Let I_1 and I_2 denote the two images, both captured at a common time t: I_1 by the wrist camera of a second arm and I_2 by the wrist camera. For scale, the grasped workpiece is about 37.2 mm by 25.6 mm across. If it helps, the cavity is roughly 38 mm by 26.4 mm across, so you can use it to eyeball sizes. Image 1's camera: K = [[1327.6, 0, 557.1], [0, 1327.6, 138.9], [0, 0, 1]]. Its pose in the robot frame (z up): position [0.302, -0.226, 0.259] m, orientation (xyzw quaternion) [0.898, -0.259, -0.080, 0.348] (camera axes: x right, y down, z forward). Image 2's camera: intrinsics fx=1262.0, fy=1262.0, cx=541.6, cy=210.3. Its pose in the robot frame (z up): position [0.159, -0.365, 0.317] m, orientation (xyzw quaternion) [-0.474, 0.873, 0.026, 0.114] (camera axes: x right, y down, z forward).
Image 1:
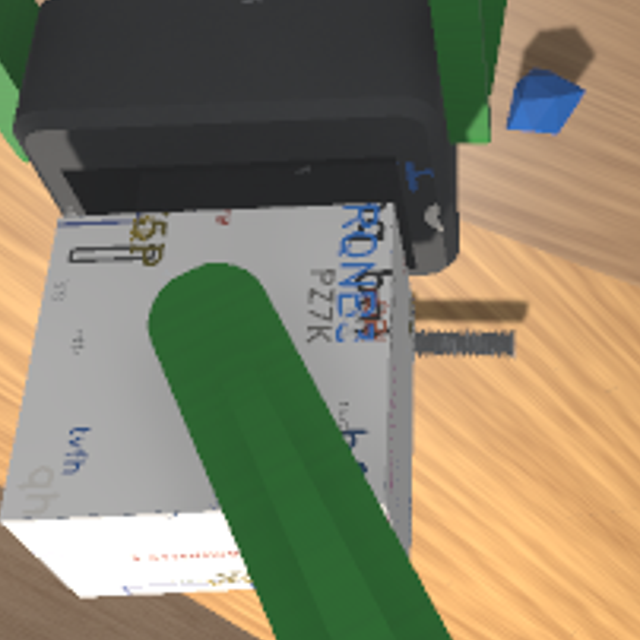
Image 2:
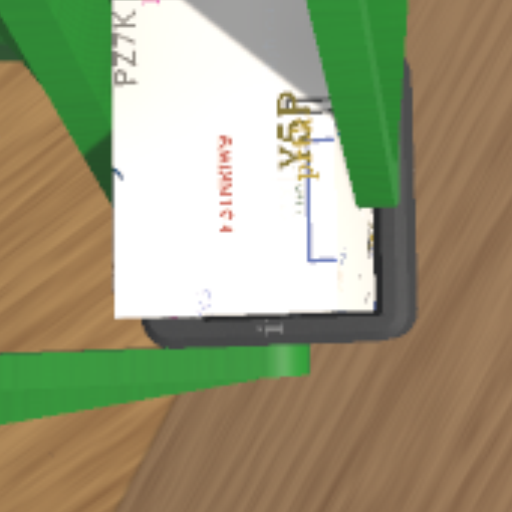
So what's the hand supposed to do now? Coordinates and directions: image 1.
It's lined up and straight, so push it straight in.

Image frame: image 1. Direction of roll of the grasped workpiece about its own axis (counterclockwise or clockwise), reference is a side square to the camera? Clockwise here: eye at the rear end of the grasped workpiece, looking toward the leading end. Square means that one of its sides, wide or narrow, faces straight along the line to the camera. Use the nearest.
counterclockwise

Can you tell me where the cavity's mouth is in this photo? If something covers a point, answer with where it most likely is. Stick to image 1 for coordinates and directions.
[251, 222]

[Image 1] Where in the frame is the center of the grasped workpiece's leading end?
[249, 265]

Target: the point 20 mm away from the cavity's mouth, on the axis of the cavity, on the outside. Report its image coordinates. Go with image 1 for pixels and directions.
[236, 374]

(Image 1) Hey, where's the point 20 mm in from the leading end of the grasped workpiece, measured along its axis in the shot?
[233, 423]

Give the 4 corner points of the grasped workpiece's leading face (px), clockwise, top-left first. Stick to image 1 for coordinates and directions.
[58, 215], [393, 201], [415, 308], [122, 321]

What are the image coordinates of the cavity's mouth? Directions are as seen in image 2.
[290, 189]

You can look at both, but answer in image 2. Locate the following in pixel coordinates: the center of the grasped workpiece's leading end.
[282, 183]

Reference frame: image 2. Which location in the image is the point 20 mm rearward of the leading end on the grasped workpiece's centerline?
[251, 167]

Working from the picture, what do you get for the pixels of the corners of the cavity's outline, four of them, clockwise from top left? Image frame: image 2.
[199, 65], [376, 59], [383, 315], [202, 321]

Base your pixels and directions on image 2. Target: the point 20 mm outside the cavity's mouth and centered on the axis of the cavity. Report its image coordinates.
[262, 174]

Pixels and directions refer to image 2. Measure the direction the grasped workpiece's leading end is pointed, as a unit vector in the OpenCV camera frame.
[-0.01, 0.08, 1.00]

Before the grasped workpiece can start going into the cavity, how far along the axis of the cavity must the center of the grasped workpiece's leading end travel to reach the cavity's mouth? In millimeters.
6.0 mm

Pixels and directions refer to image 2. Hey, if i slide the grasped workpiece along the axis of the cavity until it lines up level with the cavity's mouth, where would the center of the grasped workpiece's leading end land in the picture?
[290, 187]

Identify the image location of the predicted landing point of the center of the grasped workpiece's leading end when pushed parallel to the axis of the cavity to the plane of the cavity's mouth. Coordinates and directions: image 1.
[253, 222]
